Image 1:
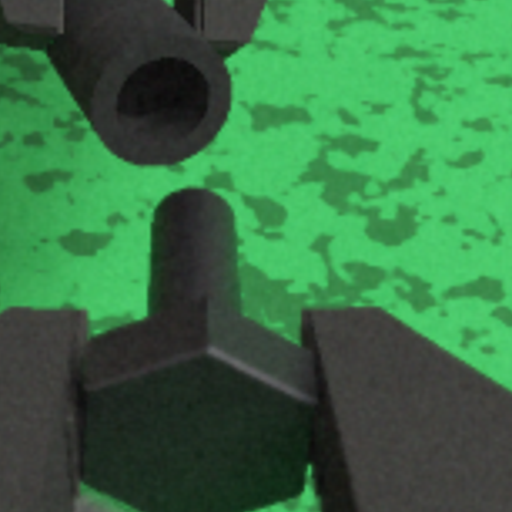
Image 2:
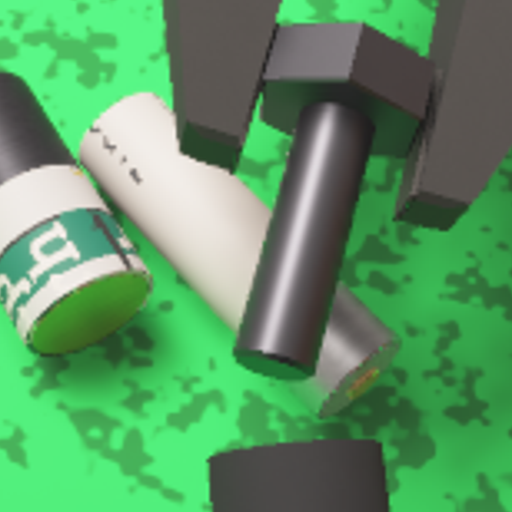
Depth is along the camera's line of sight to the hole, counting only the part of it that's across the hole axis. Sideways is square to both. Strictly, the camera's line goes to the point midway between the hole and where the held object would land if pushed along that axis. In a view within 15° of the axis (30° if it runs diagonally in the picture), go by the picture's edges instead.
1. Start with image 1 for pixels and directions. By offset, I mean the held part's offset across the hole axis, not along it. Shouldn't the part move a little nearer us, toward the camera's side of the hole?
Yes
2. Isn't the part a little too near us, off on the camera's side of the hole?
No
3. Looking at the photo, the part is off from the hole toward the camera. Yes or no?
No
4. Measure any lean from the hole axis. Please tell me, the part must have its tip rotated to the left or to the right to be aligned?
To the left.
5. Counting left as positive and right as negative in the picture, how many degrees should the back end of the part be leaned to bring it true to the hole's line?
-17°
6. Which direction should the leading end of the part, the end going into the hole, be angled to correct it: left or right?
left
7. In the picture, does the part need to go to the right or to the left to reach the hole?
It needs to go to the right.
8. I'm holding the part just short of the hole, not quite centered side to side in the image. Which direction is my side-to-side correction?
Rightward.
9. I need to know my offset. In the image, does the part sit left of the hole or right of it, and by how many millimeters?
Left of it, 7 mm
